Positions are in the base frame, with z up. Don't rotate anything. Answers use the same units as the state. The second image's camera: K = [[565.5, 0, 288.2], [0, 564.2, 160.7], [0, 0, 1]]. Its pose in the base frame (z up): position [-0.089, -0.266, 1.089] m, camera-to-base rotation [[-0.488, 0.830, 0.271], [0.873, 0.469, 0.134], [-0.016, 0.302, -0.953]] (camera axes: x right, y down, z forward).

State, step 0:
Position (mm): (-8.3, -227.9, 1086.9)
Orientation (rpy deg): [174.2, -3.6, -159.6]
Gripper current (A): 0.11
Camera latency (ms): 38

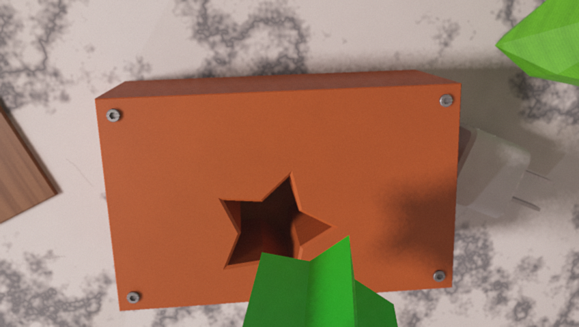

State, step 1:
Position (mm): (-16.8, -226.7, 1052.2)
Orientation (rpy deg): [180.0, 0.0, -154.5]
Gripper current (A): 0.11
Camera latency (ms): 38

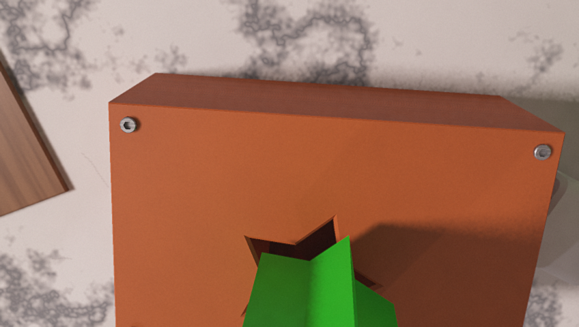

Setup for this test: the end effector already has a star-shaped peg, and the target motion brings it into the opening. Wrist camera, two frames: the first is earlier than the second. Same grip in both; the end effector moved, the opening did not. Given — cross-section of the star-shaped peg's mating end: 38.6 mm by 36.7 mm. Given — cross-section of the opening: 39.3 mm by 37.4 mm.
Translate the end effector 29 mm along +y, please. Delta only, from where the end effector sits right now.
(0.0, 29.0, 0.0)

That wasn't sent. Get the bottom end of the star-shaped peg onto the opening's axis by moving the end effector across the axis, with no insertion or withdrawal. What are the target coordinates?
(-15.0, -230.0, 1052.2)

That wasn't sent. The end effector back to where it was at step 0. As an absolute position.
(-8.3, -227.9, 1086.9)
